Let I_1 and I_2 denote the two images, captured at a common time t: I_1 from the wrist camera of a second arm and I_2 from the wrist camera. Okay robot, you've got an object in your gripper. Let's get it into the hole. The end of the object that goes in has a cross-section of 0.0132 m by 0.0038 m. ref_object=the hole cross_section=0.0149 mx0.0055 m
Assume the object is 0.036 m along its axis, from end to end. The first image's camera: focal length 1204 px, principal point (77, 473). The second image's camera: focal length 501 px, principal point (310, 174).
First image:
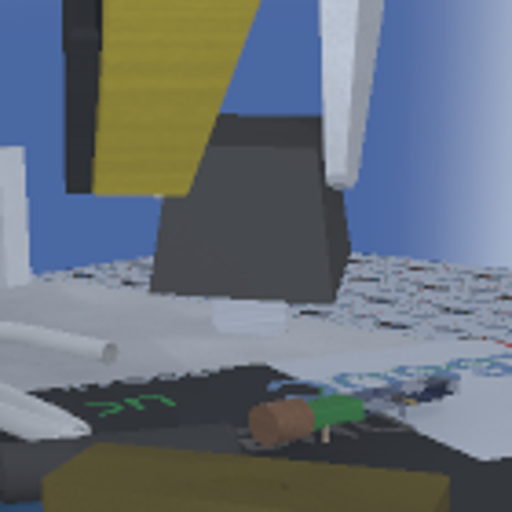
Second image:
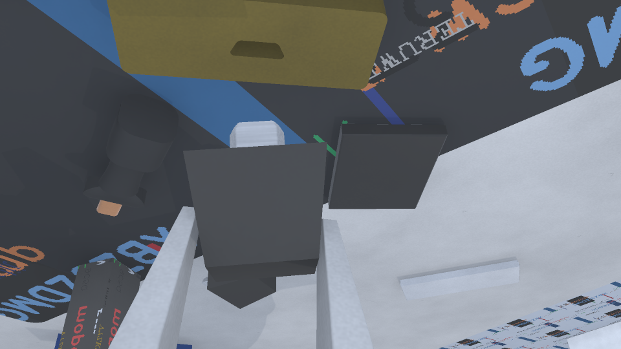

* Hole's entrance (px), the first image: (250, 482)
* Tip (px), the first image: (251, 330)
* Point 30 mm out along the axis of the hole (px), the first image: (251, 320)
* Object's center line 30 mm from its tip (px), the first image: (252, 164)
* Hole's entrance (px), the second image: (257, 49)
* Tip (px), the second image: (256, 124)
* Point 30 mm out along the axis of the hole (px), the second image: (255, 131)
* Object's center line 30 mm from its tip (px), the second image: (262, 245)
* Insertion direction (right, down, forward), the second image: [-0.05, -0.81, 0.59]
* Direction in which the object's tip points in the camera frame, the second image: [-0.09, -0.92, 0.37]
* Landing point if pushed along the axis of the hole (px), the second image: (257, 48)
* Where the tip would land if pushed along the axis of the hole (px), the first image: (251, 481)
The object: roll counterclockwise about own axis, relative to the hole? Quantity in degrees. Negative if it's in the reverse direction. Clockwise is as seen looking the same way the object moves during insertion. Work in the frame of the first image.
6
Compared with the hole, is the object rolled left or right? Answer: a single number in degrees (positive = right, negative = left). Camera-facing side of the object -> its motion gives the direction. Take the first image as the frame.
6
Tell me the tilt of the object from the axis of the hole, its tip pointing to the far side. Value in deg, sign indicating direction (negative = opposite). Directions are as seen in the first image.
15
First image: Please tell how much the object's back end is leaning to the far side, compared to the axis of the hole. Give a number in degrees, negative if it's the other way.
-15
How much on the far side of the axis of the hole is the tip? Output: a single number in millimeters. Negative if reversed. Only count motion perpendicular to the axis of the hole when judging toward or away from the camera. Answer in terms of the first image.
0.4
